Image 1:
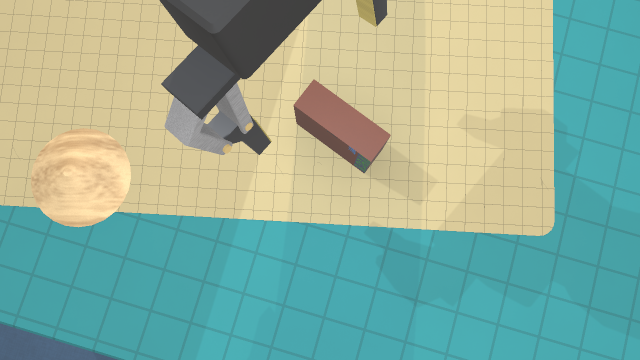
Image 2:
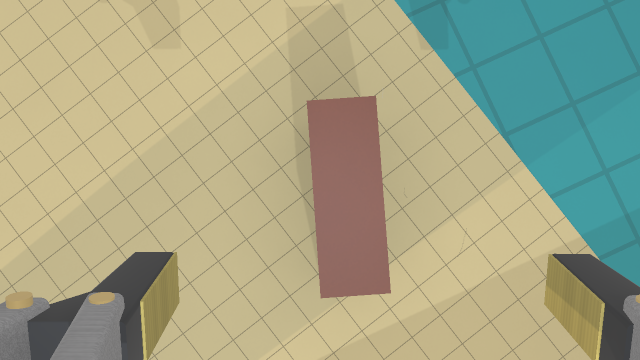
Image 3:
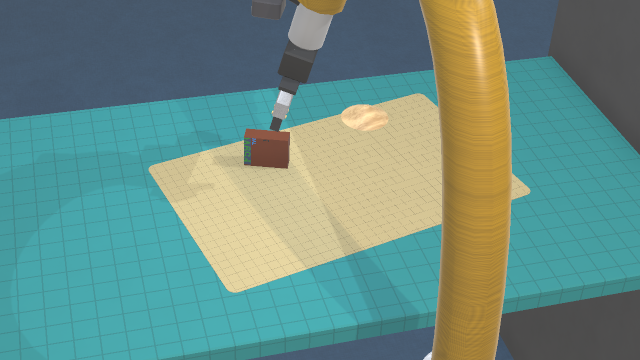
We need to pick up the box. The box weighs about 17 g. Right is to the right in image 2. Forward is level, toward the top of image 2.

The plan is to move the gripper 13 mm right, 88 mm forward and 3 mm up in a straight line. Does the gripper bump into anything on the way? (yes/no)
no
